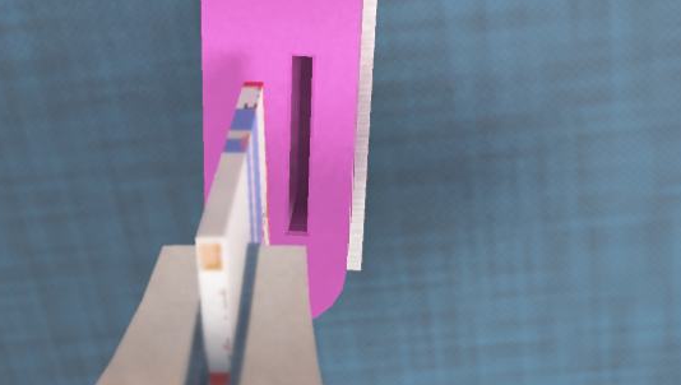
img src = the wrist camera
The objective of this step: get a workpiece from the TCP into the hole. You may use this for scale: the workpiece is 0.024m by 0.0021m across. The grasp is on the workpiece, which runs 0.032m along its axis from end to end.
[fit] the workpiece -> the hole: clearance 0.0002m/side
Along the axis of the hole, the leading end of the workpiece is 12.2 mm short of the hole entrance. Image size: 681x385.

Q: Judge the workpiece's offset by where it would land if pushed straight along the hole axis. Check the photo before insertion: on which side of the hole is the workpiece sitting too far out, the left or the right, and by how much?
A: The left, 4 mm
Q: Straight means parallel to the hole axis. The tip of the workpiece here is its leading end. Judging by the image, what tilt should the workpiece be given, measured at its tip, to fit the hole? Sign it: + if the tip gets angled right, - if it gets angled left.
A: 3.9°
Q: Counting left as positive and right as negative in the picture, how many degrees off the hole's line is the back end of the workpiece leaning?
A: -3.9°
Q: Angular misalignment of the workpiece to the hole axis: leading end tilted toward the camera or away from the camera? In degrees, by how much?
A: Toward, 2.2°
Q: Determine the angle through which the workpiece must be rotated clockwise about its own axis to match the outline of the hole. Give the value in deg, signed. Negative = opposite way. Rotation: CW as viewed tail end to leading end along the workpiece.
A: 2.4
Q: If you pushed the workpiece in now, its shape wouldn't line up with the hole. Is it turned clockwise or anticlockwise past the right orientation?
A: It's turned anticlockwise past it.
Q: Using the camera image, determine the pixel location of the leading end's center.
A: (258, 178)
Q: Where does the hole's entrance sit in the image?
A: (299, 148)
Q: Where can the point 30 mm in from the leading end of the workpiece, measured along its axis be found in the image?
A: (223, 353)
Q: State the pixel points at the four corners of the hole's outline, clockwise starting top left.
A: (291, 56), (312, 57), (306, 233), (287, 232)
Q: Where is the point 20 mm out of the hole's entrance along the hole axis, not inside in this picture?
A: (279, 221)
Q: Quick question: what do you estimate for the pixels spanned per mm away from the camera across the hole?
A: 7.1
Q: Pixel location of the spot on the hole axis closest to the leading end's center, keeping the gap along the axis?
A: (288, 189)
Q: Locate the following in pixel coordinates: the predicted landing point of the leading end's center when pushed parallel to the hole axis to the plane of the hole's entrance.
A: (273, 139)
